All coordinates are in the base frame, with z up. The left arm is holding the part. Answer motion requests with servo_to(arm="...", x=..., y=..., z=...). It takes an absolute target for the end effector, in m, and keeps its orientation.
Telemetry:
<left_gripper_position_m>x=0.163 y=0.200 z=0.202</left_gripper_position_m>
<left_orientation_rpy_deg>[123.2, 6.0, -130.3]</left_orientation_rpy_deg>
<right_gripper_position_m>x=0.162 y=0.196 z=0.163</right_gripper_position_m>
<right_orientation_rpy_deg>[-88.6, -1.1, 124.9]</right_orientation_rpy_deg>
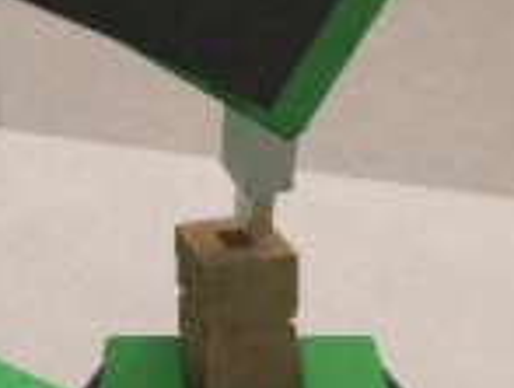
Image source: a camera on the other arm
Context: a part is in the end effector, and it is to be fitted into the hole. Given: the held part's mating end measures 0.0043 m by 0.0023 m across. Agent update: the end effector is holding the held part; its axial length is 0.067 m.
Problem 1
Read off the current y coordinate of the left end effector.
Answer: 0.200
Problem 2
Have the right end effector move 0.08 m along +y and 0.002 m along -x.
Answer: servo_to(arm="right", x=0.160, y=0.276, z=0.163)
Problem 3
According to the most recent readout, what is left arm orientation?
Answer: [123.2, 6.0, -130.3]
